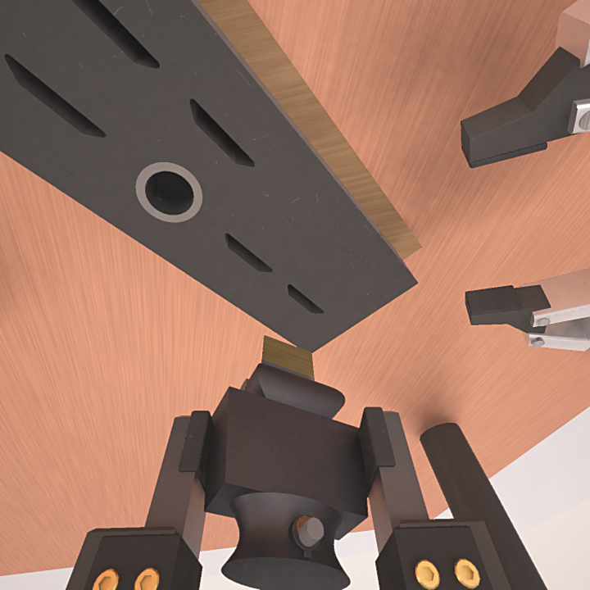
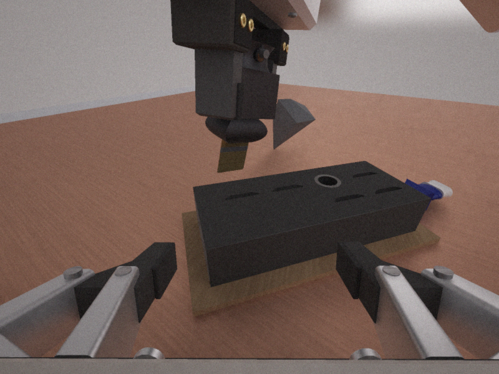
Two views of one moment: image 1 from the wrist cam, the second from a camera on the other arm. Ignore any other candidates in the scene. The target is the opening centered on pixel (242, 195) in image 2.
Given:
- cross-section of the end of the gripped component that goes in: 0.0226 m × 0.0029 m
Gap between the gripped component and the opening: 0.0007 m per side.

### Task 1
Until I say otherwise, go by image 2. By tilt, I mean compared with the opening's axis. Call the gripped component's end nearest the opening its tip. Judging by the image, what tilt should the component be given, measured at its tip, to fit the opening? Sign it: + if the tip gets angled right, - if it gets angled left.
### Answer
11.1°
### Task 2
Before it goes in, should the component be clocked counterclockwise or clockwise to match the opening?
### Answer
clockwise
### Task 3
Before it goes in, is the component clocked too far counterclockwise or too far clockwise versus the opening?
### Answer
counterclockwise
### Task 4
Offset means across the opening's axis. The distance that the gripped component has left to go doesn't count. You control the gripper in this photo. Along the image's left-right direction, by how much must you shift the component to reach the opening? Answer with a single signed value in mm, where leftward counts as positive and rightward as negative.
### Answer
-8.1 mm
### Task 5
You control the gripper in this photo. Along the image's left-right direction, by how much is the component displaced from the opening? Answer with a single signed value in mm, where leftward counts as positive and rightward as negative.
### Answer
+8.1 mm
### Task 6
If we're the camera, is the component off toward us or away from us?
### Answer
away from us
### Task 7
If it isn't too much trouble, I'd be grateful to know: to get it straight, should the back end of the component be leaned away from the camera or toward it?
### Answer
Toward
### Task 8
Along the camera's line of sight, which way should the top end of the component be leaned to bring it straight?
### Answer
Toward the camera
